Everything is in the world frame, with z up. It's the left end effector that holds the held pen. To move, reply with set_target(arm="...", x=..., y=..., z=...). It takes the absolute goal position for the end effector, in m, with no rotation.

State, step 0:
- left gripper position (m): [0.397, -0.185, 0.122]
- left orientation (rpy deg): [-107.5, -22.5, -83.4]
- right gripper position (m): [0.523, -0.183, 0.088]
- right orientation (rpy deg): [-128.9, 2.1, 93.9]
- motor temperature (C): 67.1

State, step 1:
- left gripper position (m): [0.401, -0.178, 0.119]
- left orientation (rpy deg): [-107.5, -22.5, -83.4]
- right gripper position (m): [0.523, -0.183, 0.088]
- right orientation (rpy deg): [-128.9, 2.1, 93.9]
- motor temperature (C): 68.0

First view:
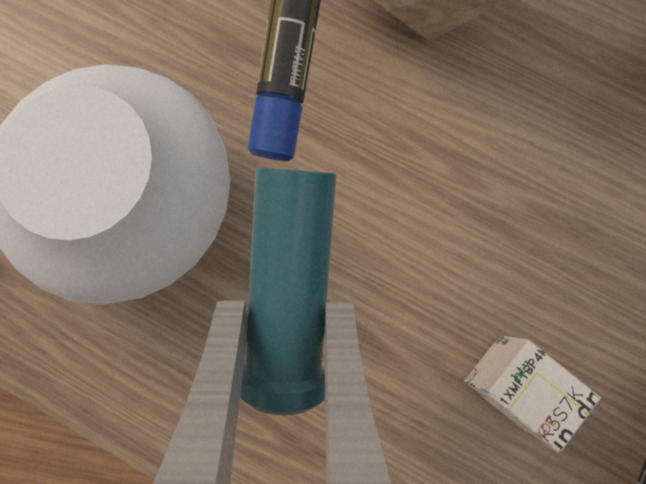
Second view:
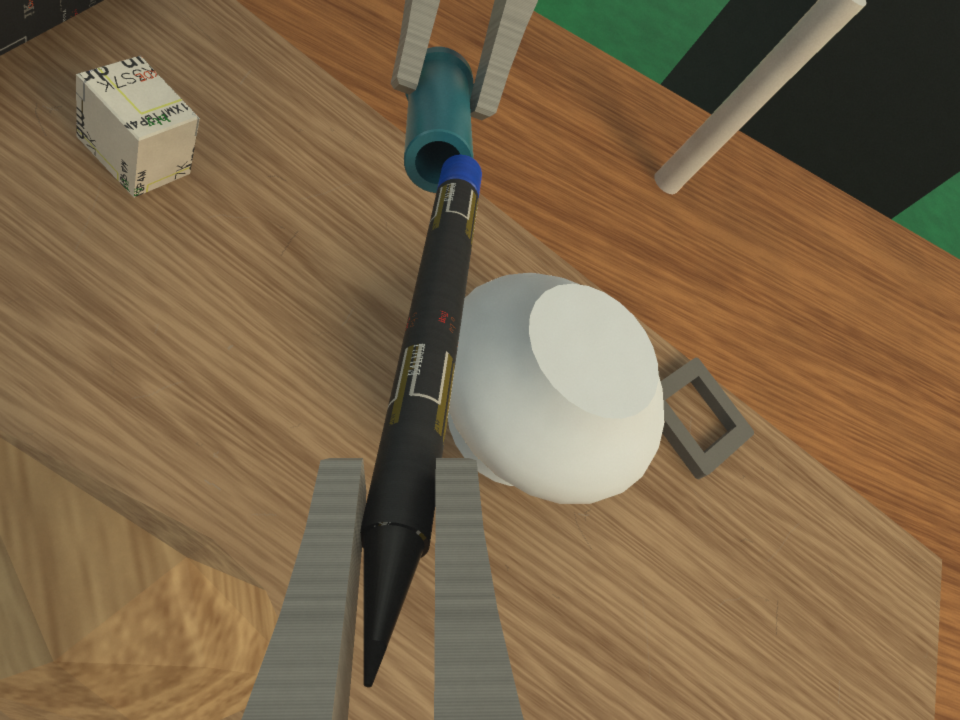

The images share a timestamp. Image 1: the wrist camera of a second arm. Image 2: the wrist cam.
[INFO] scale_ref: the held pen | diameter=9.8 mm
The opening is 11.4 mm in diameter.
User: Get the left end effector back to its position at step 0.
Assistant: set_target(arm="left", x=0.397, y=-0.185, z=0.122)
